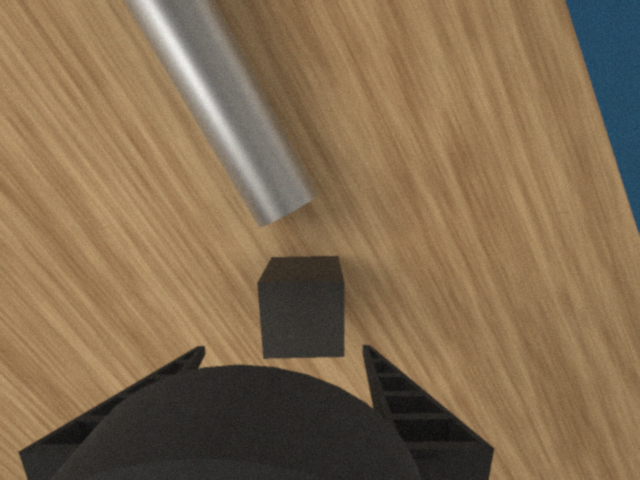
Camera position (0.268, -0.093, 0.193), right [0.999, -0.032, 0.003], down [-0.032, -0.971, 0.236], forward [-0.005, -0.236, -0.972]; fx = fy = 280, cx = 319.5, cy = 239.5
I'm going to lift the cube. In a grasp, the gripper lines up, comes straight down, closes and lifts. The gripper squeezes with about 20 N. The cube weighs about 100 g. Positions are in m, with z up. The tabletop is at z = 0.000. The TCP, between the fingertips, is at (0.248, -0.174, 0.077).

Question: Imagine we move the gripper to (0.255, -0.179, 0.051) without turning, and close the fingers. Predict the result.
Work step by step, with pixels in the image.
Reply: Open fingertips: (235, 330) and (366, 329)
Their height above the table: 0.051 m
Way in: clear.
Between the pads: nothing. They close 0.003 m short of it.
Answer: The fingers miss it, and close on air.
